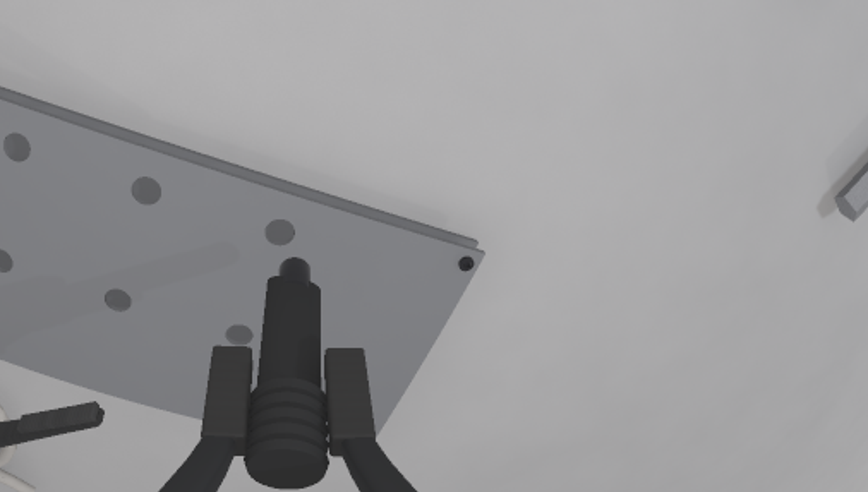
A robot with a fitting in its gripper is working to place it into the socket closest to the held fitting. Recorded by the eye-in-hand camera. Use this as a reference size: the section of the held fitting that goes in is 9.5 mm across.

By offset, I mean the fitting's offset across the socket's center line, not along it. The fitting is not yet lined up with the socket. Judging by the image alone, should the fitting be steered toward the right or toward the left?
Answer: Toward the left
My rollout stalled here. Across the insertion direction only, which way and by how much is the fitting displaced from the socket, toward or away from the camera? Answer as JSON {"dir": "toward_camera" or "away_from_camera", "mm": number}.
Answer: {"dir": "away_from_camera", "mm": 2}
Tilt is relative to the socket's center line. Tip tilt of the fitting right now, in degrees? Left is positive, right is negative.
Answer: -4.8°
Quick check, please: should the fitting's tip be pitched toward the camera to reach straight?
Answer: No
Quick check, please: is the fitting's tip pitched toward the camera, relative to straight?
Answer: Yes
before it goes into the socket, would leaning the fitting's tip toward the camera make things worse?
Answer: yes
